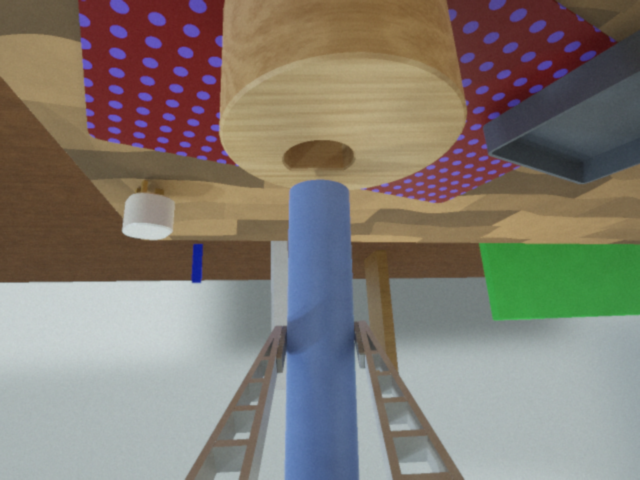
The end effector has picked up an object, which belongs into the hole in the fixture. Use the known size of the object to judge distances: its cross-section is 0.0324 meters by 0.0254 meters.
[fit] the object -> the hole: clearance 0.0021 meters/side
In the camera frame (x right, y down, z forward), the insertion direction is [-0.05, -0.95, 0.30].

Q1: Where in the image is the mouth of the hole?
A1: (319,159)

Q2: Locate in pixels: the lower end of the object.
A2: (319,192)

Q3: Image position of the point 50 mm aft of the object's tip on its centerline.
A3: (320,284)

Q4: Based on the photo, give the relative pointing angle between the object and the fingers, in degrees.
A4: 59 degrees

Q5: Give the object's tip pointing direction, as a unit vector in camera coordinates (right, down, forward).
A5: [-0.01, -0.95, 0.31]

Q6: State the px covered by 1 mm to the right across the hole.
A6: 1.9

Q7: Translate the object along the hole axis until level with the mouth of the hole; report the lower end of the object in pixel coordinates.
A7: (318,170)

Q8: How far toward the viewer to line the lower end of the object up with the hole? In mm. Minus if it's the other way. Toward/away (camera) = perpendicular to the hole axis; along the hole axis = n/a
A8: 12

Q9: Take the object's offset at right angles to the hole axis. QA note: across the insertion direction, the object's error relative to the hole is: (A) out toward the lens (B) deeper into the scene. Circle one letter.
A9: B

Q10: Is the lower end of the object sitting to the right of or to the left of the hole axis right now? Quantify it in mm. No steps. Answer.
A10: left, 1 mm

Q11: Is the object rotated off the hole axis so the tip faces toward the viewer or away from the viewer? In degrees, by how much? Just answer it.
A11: away, 1 degree

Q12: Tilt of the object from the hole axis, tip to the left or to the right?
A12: right

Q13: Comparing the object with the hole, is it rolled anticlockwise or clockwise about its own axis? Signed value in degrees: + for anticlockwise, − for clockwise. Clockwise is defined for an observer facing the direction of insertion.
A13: 6

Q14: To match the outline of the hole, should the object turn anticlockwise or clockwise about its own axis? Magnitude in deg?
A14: clockwise, 6 degrees
